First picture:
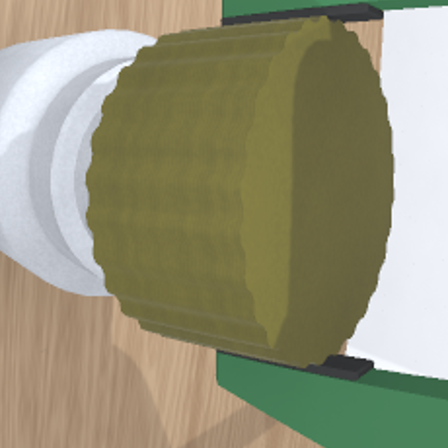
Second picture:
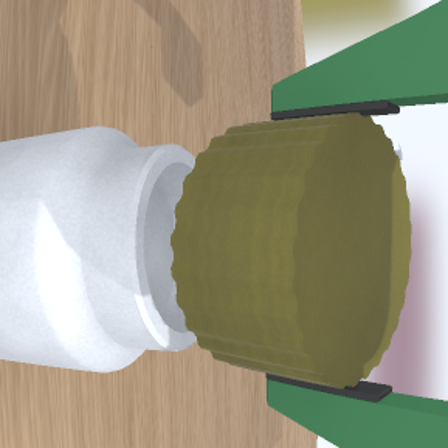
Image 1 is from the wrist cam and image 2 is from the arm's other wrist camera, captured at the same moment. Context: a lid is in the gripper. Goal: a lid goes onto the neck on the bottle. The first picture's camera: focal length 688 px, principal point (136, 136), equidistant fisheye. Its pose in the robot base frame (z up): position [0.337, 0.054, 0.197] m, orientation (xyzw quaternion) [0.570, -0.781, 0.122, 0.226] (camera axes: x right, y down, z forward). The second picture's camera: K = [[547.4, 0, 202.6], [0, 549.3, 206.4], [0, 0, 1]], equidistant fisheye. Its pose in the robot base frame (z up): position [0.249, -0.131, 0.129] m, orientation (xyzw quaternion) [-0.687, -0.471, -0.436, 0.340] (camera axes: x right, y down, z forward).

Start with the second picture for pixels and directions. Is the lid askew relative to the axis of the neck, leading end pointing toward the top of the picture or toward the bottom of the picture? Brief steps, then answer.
Leading end at (256, 245)
20 mm back along its center line: (327, 249)
If it were straight, that would be at (336, 242)
The difference has a component of 6.7 px toward the bottom of the picture
At about 4.36 px/mm, that's 6.7 / 4.36 = 1.5 mm
Its back end leans asin(1.5 / 20) = 4° that way, so its leading end points toward the top of the picture
Answer: up

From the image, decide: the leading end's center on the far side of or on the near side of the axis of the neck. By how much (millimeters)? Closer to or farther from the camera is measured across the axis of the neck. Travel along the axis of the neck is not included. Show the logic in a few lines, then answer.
The second picture: leading end at (256, 245), neck at (185, 247)
The first picture: leading end at (195, 185), neck at (163, 175)
Let g be the gap along the axis, d the offset away from the second picture's camera, and s the offset downward in the second picture
s ≈ 0.1 mm
In the second picture it looks 17.4 mm out along the axis: 0.91 g + 0.42 d = 17.4
In the first picture it looks 6.5 mm out along the axis: 0.54 g - 0.83 d - 0.13 s = 6.5
Solving: g = 17.5 mm, d = 3.5 mm
Answer: far side, 3.5 mm

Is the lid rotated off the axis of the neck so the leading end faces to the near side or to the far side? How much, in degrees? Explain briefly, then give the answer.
If it were straight, the lid would be seen about 72° from end-on
It's seen about 54° from end-on
Its back end leans 72 - 54 = 18° to the near side, so its leading end points to the far side
Answer: far side, 18°

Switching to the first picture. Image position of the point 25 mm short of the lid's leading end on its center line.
(311, 191)

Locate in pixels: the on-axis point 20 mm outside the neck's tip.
(218, 187)

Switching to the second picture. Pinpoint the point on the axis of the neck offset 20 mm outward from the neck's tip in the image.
(261, 244)

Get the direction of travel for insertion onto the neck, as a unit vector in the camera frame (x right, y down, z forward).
[-0.92, 0.06, 0.39]

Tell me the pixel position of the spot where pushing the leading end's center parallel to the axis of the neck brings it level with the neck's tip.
(191, 247)

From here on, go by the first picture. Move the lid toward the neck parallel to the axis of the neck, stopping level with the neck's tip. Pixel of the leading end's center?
(149, 174)

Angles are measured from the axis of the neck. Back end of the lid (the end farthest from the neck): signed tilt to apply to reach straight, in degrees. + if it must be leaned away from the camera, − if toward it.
-18°

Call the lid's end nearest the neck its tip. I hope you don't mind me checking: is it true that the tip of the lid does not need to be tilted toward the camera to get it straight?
Yes
